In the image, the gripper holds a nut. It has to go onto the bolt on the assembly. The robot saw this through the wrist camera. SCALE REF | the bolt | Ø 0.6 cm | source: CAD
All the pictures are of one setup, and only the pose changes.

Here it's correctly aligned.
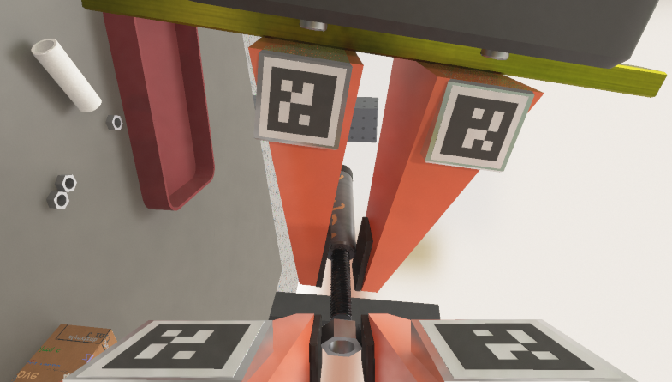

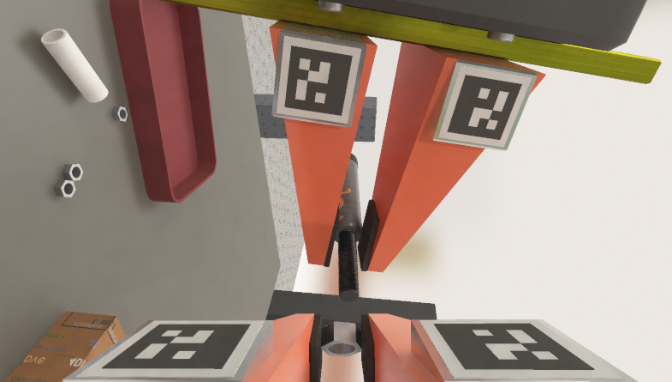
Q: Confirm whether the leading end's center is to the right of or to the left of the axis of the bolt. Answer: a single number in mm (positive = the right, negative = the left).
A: -2

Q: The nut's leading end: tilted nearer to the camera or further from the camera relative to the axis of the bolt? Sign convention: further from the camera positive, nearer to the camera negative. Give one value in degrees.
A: -6

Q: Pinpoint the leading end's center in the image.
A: (341, 329)

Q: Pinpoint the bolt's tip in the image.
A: (349, 296)

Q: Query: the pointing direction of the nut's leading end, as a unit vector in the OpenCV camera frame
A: [0.02, -0.73, 0.69]

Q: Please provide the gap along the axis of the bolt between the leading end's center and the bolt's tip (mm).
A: 10 mm

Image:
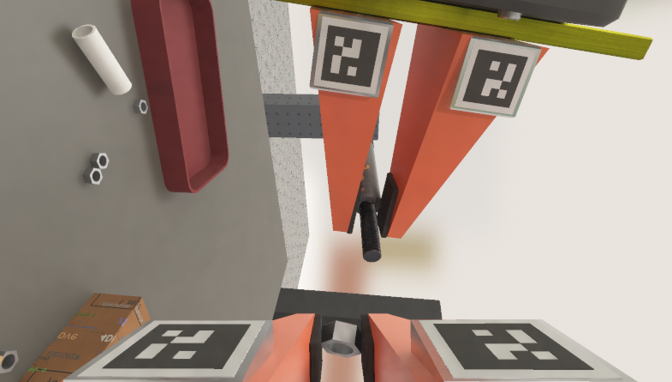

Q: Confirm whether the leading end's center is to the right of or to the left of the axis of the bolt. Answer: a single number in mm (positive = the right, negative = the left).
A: -9

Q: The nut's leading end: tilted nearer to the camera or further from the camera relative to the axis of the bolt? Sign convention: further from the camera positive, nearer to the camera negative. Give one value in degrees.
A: -6

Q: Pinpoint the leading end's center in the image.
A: (343, 329)

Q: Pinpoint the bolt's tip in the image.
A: (372, 256)

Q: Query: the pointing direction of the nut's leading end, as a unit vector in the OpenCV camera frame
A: [0.19, -0.72, 0.67]

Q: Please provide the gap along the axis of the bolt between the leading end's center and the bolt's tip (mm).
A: 25 mm

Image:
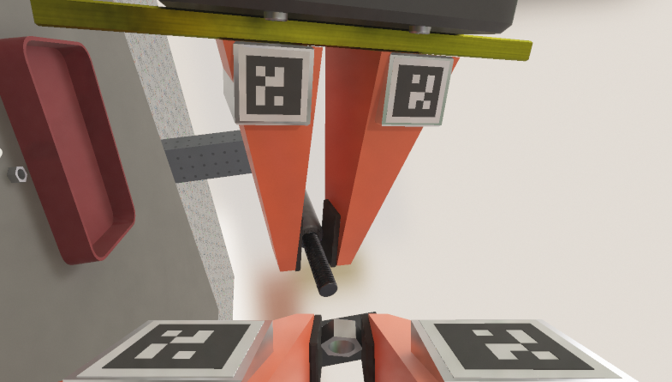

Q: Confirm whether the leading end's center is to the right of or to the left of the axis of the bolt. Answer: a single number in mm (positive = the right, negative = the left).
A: 0

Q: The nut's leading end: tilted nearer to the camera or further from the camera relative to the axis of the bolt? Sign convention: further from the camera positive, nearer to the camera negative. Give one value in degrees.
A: -1

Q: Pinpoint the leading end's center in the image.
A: (341, 328)

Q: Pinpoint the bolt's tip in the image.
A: (328, 290)

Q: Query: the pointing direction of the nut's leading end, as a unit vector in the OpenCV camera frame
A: [0.02, -0.65, 0.76]

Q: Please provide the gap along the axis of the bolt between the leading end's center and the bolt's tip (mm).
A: 13 mm

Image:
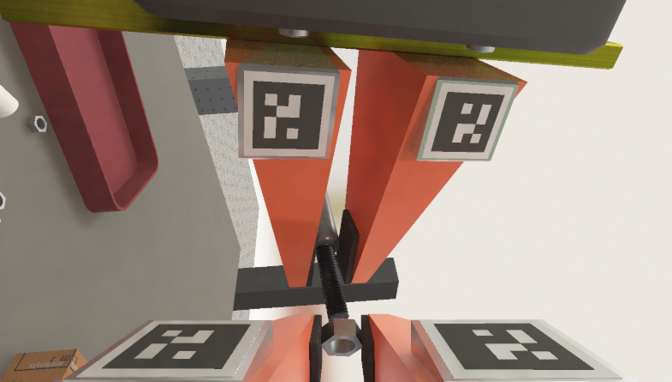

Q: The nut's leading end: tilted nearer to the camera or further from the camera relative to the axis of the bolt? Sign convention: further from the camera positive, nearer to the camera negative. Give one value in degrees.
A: 8

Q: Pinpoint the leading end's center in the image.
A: (340, 328)

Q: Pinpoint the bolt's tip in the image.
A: (338, 318)

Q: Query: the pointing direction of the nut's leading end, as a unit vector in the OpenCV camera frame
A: [-0.03, -0.62, 0.78]

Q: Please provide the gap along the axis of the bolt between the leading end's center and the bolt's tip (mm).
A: 3 mm

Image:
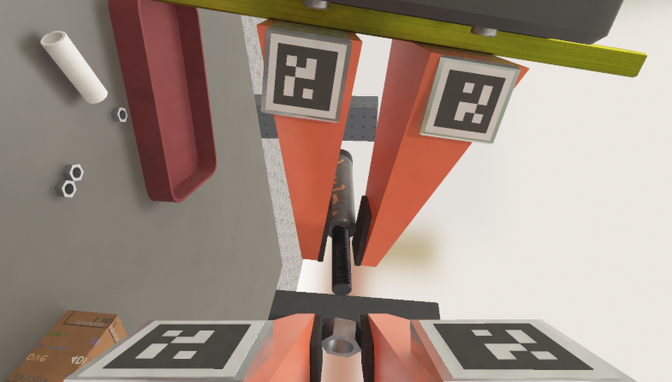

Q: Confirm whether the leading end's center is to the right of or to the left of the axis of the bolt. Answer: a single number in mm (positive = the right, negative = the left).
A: 0

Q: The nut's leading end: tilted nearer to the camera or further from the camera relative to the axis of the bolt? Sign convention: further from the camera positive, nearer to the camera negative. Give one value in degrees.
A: 1

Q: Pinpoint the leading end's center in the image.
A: (342, 328)

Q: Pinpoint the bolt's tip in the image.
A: (341, 290)

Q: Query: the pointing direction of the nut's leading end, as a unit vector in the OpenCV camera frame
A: [0.13, -0.64, 0.76]

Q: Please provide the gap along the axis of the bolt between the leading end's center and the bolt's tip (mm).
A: 11 mm

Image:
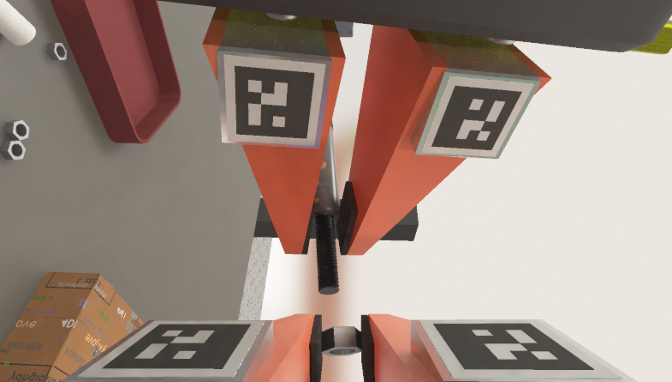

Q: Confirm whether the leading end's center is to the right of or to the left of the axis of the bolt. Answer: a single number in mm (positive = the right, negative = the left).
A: 2

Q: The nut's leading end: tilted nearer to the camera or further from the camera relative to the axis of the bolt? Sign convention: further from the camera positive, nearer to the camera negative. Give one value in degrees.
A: 0

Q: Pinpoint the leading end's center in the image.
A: (340, 331)

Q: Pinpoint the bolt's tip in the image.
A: (328, 291)

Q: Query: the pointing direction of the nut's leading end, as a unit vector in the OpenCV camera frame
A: [-0.06, -0.83, 0.56]

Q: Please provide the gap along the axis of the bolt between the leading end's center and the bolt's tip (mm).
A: 10 mm

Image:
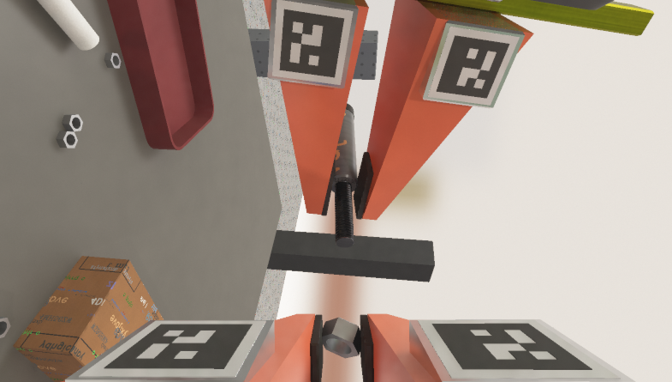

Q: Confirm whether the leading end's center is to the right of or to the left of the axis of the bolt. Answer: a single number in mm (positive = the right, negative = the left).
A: -1

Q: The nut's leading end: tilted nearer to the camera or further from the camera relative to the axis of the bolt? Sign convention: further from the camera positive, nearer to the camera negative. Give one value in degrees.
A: 9

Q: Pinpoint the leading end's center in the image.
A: (345, 329)

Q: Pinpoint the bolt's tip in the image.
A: (344, 242)

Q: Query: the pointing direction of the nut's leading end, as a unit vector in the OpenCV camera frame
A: [0.36, -0.63, 0.69]

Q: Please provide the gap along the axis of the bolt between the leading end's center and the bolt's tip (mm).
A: 26 mm
